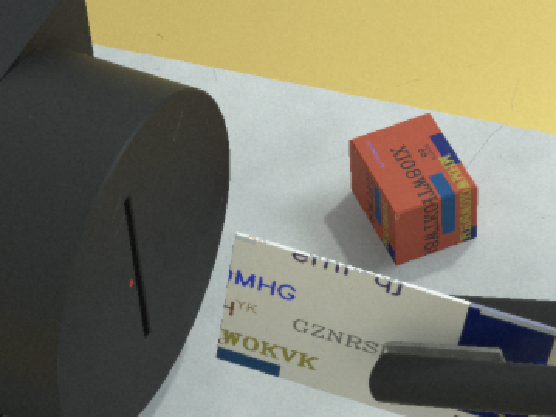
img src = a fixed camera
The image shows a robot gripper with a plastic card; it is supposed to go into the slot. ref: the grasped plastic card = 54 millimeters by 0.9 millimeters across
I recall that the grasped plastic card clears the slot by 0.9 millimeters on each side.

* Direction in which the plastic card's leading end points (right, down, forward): [-0.95, -0.28, 0.12]
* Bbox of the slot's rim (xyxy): [124, 195, 150, 341]
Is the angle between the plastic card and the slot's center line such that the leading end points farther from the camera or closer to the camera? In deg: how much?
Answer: Closer, 13 deg
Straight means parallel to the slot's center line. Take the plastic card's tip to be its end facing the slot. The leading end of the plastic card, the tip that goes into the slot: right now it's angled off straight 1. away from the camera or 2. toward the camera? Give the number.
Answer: 2
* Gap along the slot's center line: 24.6 mm
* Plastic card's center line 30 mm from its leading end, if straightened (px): [331, 332]
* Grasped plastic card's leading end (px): [225, 296]
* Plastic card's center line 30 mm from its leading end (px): [337, 330]
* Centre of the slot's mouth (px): [138, 270]
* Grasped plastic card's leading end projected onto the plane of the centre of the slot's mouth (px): [141, 268]
